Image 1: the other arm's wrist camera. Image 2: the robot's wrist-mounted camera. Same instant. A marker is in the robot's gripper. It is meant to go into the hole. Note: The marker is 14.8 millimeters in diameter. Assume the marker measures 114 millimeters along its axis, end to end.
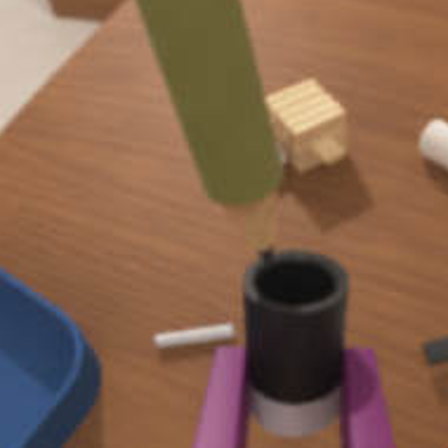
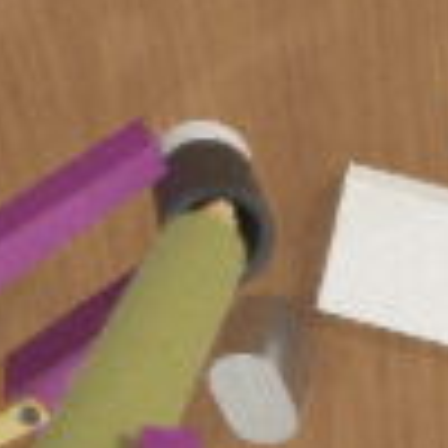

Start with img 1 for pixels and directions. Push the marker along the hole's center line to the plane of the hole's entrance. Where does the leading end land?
(269, 263)

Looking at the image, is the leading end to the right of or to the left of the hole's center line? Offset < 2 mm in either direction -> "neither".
left

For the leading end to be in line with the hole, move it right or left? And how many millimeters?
right, 5.4 mm

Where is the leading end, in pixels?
(269, 262)

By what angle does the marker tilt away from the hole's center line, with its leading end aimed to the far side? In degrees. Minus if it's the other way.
14

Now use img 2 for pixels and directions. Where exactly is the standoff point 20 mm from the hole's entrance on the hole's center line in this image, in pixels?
(230, 289)

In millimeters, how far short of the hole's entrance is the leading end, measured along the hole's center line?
0.4 mm

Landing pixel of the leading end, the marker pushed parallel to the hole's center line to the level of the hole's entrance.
(226, 200)

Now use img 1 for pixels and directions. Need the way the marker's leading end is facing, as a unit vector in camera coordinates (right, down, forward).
[0.19, 0.58, 0.79]

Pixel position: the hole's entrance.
(295, 279)

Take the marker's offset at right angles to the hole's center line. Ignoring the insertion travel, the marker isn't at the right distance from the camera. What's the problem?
It's too far from the camera.

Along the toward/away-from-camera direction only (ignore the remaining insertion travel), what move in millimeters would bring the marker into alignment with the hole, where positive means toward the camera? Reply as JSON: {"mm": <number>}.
{"mm": 5.6}

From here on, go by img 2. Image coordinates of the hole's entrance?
(218, 239)

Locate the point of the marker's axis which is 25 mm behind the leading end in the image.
(198, 258)

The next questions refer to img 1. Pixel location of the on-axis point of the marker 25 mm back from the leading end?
(240, 169)

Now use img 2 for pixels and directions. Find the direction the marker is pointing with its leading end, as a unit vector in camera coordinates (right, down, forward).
[0.34, -0.51, 0.79]

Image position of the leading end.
(226, 201)
